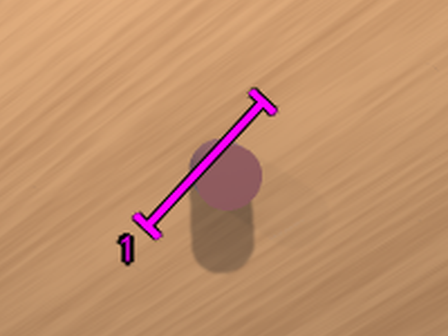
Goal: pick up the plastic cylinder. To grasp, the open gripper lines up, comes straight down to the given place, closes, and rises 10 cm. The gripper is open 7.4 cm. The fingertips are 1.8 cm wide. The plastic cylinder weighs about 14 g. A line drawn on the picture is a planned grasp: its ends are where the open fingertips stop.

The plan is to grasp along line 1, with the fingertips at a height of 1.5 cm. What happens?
It's held firmly, and lifts cleanly.
